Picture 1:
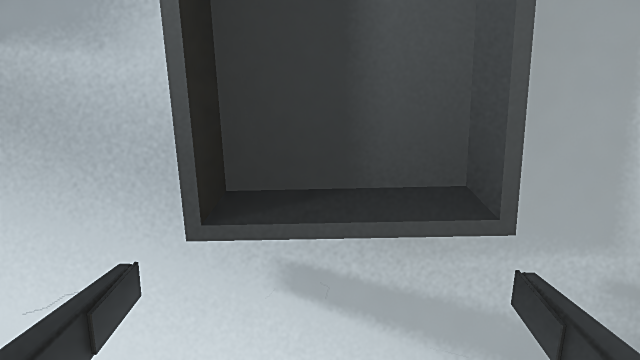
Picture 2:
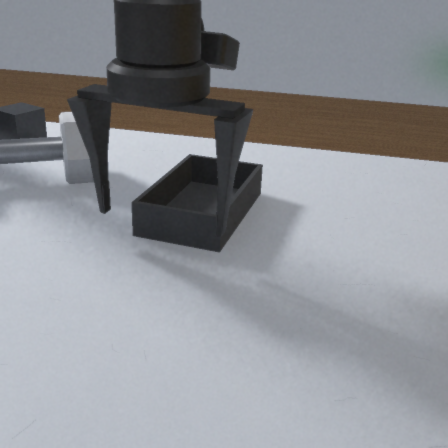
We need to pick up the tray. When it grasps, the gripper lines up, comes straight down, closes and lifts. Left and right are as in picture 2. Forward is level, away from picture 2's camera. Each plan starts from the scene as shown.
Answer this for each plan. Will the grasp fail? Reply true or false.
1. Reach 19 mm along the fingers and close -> true
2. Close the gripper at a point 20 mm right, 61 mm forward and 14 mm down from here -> false
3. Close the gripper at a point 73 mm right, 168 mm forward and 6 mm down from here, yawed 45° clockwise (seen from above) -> true
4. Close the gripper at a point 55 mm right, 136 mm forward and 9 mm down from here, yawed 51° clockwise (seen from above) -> true
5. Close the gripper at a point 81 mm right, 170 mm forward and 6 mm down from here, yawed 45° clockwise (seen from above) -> true
